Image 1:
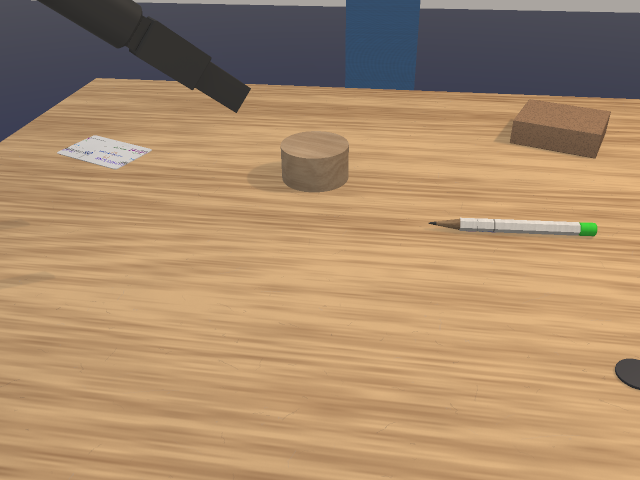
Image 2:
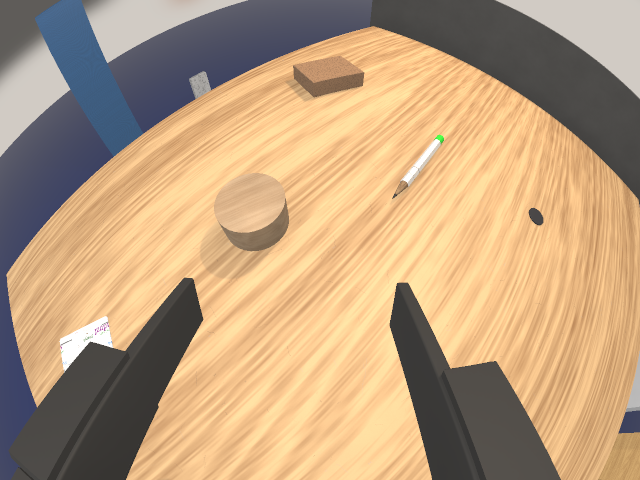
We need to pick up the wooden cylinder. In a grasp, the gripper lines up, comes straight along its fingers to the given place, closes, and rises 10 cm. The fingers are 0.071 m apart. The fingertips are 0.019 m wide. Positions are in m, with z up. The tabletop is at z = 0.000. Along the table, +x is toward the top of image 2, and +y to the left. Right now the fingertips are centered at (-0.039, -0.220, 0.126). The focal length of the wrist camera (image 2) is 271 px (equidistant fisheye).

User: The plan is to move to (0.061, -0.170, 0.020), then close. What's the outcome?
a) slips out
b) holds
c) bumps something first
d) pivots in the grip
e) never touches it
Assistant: b
